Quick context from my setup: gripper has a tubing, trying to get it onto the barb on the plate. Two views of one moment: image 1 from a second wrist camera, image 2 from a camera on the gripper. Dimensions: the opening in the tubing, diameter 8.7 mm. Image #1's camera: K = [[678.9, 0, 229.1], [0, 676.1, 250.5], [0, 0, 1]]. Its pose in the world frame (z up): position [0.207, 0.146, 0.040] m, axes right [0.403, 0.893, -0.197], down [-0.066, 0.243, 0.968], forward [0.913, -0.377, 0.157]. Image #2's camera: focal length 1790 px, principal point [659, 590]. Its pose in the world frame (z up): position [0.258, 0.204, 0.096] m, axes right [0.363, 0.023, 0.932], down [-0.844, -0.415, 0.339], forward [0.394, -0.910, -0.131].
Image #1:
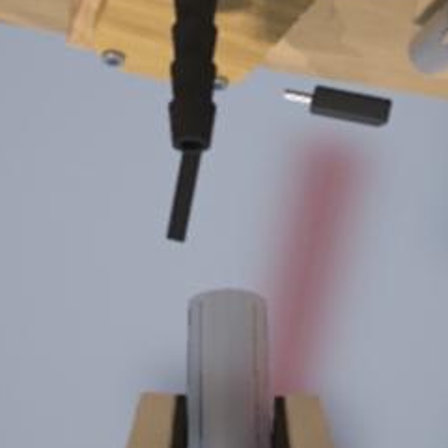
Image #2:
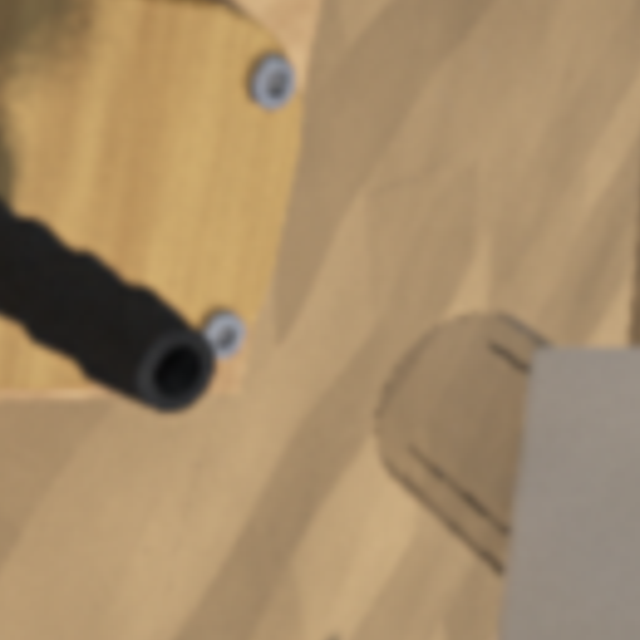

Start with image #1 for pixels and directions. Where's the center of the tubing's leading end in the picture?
[227, 302]

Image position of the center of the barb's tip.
[191, 145]

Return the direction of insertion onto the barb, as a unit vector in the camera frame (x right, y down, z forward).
[0.01, -0.96, 0.28]

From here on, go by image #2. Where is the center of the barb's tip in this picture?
[178, 371]

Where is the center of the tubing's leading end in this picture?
[463, 405]

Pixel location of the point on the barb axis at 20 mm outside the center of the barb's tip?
[354, 485]

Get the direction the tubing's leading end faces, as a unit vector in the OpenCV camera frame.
[-0.59, -0.49, 0.64]

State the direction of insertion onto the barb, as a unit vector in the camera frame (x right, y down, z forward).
[-0.72, -0.44, 0.54]

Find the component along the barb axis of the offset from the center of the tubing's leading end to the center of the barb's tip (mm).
25.7

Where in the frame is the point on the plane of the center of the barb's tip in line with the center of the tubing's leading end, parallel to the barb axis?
[223, 266]

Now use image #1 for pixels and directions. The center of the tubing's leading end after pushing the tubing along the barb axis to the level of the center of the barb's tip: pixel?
[229, 158]

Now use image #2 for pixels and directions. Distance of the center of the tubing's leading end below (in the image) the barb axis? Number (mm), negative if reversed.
-8.0

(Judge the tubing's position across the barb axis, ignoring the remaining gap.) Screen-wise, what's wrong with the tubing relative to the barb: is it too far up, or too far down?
It's too far up on the screen.

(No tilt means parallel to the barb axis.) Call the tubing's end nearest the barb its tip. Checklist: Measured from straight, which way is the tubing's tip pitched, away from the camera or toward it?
The tip is pitched 7° away from the camera.

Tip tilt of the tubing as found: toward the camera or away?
As found, the tip is tilted 7° away from the camera.

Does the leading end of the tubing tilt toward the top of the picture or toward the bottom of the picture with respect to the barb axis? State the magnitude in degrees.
7 degrees up

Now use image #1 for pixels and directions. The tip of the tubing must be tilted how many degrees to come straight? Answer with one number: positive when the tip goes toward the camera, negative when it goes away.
+10°

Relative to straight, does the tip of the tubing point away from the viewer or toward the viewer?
away
